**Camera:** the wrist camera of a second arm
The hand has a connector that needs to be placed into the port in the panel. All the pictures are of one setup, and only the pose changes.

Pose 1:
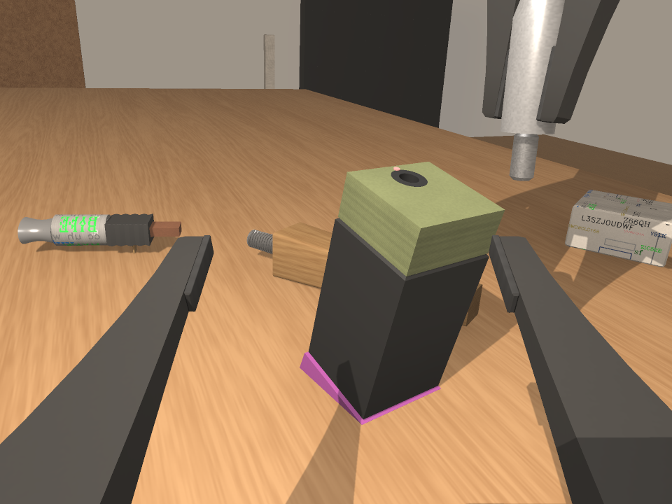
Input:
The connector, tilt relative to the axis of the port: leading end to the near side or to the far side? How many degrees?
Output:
Near side, 13 degrees

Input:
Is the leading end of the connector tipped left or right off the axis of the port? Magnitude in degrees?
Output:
Right, 13 degrees

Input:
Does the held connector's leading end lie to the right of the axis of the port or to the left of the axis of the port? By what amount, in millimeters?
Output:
Right, 27.6 mm

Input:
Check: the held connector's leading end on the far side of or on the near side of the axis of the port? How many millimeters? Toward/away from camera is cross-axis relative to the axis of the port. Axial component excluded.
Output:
Near side, 20.6 mm

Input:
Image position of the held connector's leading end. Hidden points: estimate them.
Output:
(520, 179)

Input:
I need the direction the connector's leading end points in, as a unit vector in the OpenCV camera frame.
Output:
[-0.03, 0.96, 0.28]

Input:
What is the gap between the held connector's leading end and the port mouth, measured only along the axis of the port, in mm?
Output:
16.4 mm

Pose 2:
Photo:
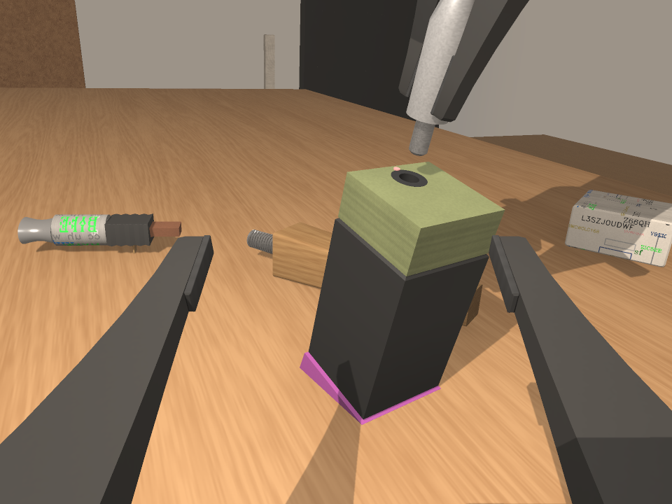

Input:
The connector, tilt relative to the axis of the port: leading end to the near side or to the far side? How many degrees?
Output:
0 degrees

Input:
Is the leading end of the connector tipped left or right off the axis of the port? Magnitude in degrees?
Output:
0 degrees

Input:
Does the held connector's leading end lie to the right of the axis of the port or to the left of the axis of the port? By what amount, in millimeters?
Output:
Right, 0.3 mm

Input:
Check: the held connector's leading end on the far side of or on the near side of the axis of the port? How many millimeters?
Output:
Far side, 1.5 mm

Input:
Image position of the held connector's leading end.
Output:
(417, 153)

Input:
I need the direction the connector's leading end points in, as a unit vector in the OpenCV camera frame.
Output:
[-0.17, 0.83, 0.53]

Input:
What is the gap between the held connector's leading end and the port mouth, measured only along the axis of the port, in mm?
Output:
7.5 mm

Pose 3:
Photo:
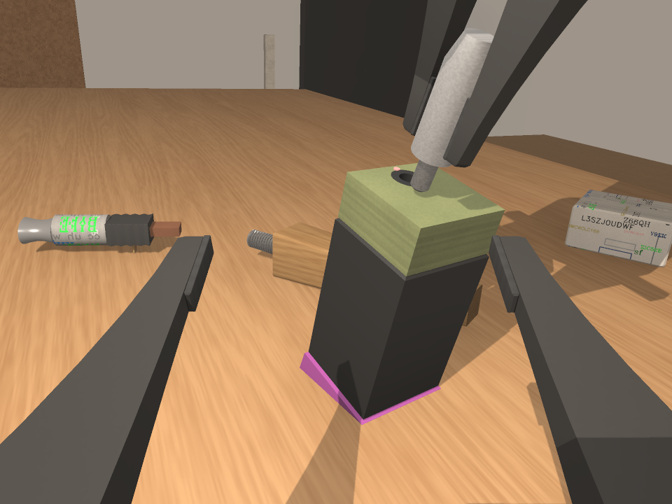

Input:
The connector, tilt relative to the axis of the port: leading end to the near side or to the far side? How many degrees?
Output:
Far side, 8 degrees

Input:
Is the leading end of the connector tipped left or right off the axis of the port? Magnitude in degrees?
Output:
Left, 5 degrees

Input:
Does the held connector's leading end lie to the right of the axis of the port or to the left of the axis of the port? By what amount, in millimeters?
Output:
Right, 3.4 mm

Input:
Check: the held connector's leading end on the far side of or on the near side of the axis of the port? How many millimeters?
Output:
Near side, 10.0 mm

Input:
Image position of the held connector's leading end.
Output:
(418, 187)

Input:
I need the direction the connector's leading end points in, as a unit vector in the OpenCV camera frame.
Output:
[-0.23, 0.73, 0.65]

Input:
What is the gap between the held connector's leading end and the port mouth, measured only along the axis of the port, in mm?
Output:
2.2 mm

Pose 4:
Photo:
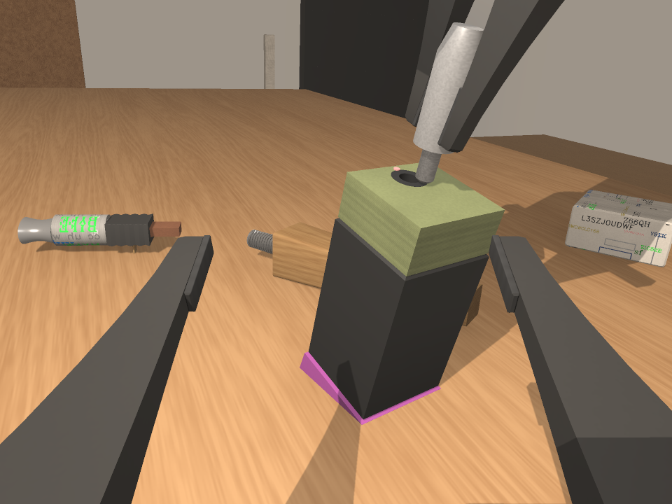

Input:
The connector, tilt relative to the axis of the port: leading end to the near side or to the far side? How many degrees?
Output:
0 degrees

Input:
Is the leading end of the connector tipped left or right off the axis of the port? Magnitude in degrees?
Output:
0 degrees

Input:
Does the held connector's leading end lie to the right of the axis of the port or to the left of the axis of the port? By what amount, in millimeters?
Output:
Right, 4.2 mm

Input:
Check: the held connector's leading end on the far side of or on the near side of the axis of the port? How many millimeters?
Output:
Near side, 1.3 mm

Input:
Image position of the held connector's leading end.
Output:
(423, 180)

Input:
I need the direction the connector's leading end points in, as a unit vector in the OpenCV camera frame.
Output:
[-0.17, 0.83, 0.53]

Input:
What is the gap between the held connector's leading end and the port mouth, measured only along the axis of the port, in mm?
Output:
1.0 mm

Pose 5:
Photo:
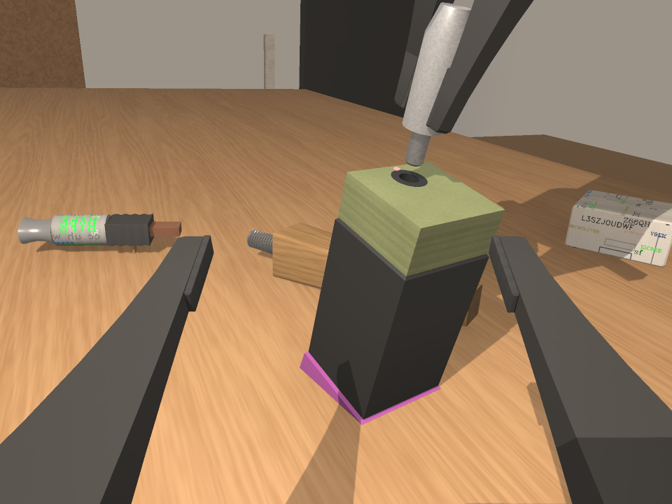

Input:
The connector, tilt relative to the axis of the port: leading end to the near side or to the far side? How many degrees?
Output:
0 degrees

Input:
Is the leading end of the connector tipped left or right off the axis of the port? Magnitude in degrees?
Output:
0 degrees

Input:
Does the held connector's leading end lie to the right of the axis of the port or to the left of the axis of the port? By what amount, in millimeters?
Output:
0.0 mm

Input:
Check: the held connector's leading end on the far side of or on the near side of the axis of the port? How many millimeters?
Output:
0.0 mm

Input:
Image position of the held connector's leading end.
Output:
(413, 163)

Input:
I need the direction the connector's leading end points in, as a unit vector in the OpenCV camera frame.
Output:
[-0.17, 0.83, 0.53]

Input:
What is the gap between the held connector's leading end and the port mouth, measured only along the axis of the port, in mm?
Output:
4.6 mm

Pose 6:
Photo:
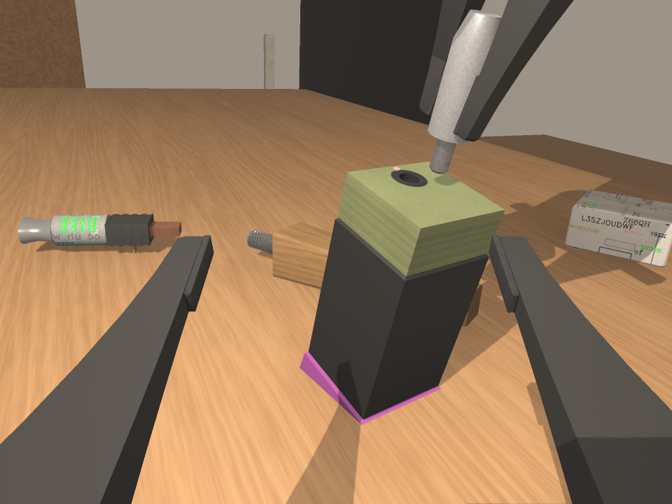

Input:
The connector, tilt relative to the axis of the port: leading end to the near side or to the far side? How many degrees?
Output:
0 degrees

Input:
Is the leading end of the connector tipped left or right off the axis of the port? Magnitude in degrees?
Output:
0 degrees

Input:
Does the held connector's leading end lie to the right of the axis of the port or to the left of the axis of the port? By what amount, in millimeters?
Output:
Right, 7.4 mm

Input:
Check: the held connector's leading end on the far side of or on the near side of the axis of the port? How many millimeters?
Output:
Near side, 0.4 mm

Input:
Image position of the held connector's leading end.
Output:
(437, 171)

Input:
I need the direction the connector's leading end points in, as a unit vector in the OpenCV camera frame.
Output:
[-0.17, 0.83, 0.53]

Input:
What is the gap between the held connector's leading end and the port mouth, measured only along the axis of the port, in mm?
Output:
4.6 mm

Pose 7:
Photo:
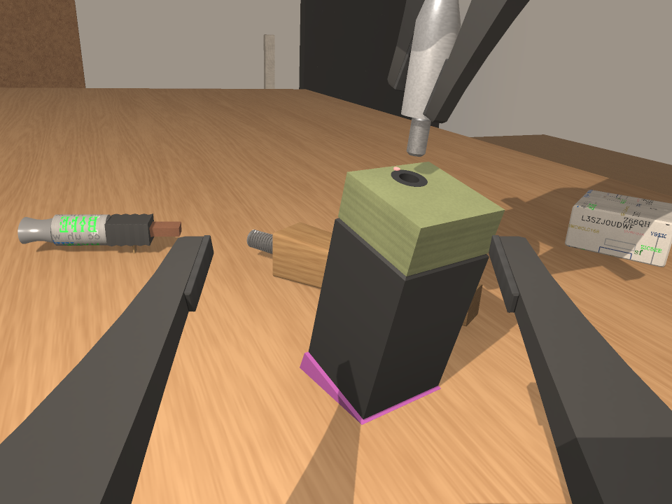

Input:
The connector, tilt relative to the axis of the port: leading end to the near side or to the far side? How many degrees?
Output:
Near side, 10 degrees

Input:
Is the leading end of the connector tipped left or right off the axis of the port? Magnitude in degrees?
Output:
Right, 5 degrees

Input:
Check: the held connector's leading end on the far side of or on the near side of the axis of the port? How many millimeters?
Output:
Far side, 1.5 mm

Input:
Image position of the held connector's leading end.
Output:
(415, 155)

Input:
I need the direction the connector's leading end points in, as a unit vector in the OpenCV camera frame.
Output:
[-0.12, 0.93, 0.36]

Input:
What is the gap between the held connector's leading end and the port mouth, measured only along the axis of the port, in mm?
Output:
6.7 mm

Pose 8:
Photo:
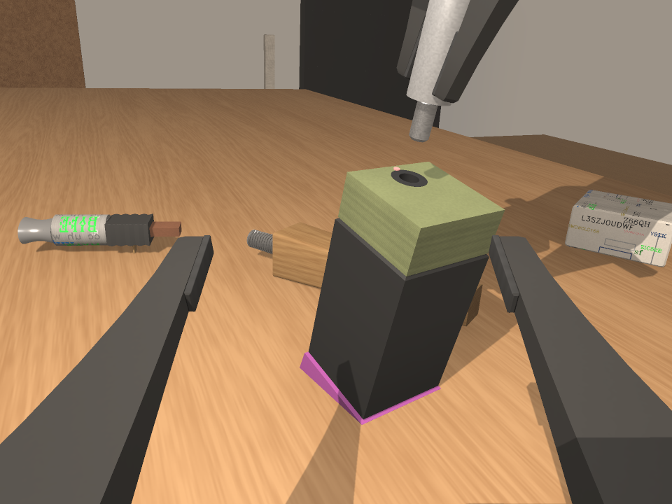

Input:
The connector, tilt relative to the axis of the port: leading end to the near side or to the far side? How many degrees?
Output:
Near side, 5 degrees

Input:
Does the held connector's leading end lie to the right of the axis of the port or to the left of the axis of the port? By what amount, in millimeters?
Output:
Left, 0.5 mm

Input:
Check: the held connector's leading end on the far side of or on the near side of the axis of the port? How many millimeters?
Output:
Near side, 5.9 mm

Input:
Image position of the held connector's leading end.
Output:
(418, 139)

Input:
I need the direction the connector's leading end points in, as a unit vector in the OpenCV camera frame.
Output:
[-0.19, 0.87, 0.46]

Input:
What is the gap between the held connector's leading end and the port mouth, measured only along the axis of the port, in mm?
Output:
13.9 mm
